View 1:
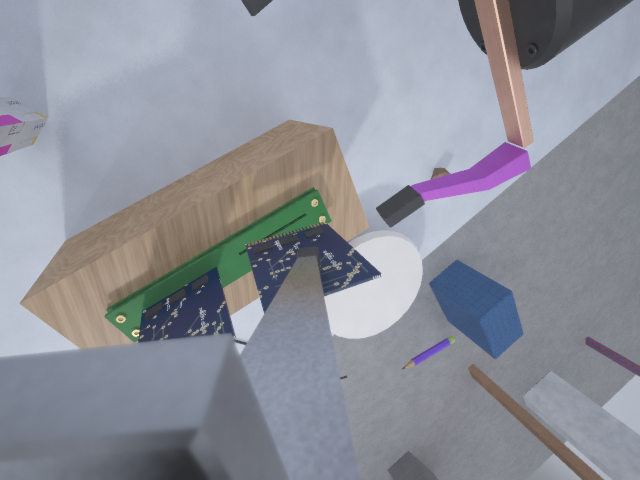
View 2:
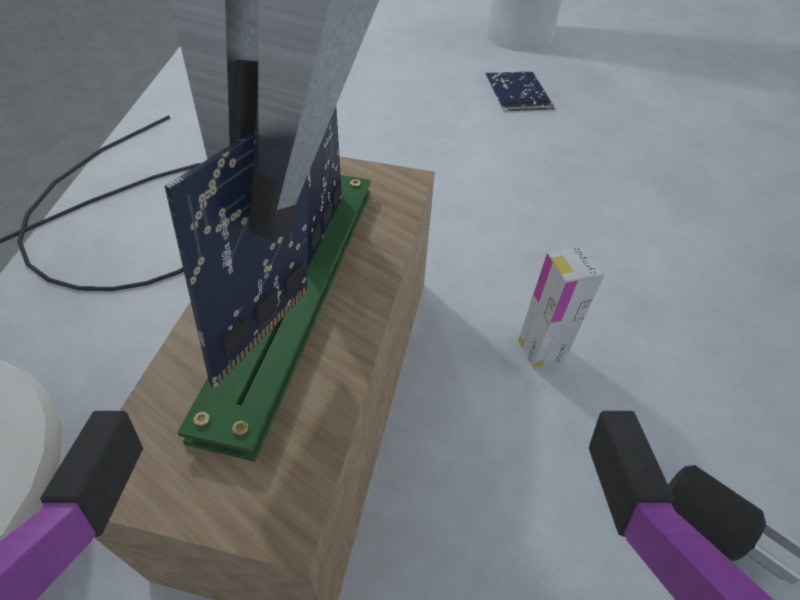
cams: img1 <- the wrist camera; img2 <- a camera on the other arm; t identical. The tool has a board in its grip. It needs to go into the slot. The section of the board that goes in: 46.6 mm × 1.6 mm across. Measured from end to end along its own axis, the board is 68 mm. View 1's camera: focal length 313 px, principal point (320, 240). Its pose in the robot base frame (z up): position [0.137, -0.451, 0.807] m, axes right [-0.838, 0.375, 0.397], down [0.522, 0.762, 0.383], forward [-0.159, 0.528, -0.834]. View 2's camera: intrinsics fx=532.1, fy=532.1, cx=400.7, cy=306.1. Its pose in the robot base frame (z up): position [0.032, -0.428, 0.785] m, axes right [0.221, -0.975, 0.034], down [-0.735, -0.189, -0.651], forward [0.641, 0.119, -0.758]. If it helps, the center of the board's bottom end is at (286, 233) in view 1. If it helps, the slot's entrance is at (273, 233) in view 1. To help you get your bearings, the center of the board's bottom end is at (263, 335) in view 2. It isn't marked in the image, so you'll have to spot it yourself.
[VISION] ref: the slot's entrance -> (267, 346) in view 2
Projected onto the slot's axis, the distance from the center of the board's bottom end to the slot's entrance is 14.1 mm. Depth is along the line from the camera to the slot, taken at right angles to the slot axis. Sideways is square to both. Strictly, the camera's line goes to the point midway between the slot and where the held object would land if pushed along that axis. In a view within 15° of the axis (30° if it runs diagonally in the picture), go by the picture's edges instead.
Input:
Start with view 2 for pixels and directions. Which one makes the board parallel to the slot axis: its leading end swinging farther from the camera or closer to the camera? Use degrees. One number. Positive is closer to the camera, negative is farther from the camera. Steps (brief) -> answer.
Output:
Leading end at (263, 335)
50 mm back along its center line: (251, 205)
If it were straight, that would be at (229, 209)
The difference has a component of 0.6 px farther from the camera
At about 2.58 px/mm, that's 0.6 / 2.58 = 0.2 mm
Its tail end leans asin(0.2 / 50) = 0° that way
Final answer: 0
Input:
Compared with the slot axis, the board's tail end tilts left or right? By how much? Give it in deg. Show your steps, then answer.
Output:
Leading end at (263, 335)
50 mm back along its center line: (251, 205)
If it were straight, that would be at (229, 209)
The difference has a component of 22.3 px right
At about 4.22 px/mm, that's 22.3 / 4.22 = 5.3 mm
Its tail end leans asin(5.3 / 50) = 6° that way, so its leading end points left
Final answer: right, 6 deg
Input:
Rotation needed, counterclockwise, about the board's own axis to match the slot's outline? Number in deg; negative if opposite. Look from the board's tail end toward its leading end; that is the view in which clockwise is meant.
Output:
15
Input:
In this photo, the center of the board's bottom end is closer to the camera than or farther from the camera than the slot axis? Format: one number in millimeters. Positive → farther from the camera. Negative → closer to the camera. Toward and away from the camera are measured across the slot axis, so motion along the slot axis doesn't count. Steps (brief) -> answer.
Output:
View 2: leading end at (263, 335), slot at (267, 346)
View 1: leading end at (286, 233), slot at (273, 233)
Let g be the gap along the axis, d the offset away from view 2's camera, and s the offset to the right in view 2
s ≈ -0.4 mm
In view 2 it looks 3.6 mm out along the axis: 0.61 g + 0.79 d = 3.6
In view 1 it looks 5.8 mm across the axis (right is positive): -0.88 d - 0.47 s = 5.8
Solving: g = 14.2 mm, d = -6.4 mm
Final answer: -6.4
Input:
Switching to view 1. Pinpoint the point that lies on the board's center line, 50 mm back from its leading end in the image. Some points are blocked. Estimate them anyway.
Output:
(311, 272)
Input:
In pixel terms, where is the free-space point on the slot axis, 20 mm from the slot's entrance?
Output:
(283, 247)
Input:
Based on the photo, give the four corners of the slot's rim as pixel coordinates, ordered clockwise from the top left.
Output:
(238, 253), (305, 212), (306, 215), (240, 255)
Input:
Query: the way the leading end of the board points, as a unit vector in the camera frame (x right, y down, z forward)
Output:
[-0.31, -0.35, 0.88]
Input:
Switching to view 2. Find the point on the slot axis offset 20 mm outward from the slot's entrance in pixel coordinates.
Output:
(257, 308)
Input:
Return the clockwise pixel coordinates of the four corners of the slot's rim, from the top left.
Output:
(288, 296), (293, 297), (241, 405), (235, 404)
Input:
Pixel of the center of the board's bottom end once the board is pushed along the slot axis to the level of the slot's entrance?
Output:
(269, 361)
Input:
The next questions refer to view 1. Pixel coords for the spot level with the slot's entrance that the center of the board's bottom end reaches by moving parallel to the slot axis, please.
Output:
(278, 225)
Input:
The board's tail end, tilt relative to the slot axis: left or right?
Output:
left
